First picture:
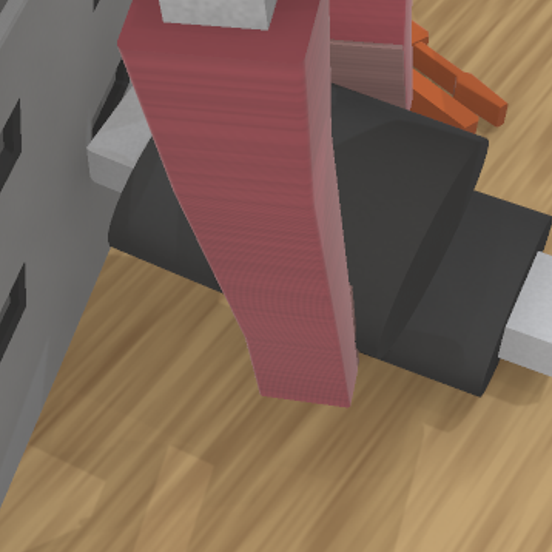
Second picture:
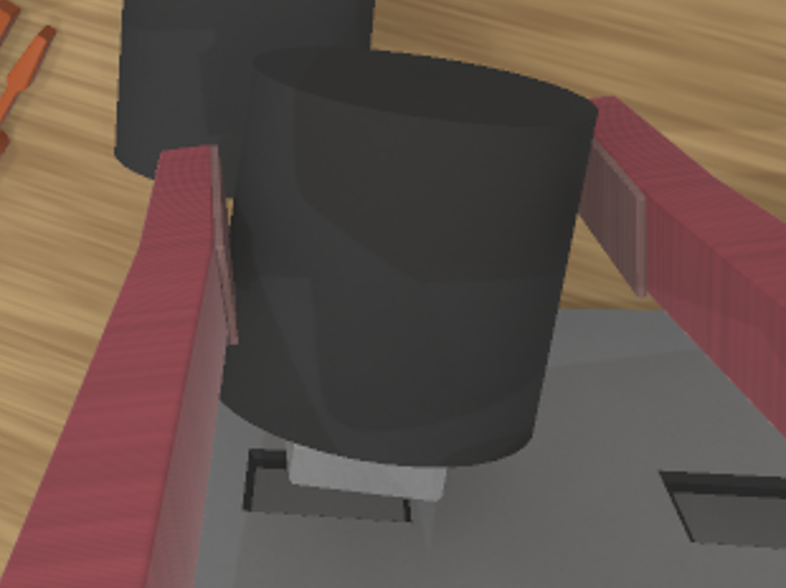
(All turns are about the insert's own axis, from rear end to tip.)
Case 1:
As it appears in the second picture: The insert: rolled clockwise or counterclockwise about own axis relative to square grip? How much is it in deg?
0 degrees
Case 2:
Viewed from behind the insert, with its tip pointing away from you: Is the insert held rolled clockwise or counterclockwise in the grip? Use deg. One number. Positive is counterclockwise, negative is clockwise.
0
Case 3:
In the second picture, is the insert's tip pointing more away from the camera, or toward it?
away
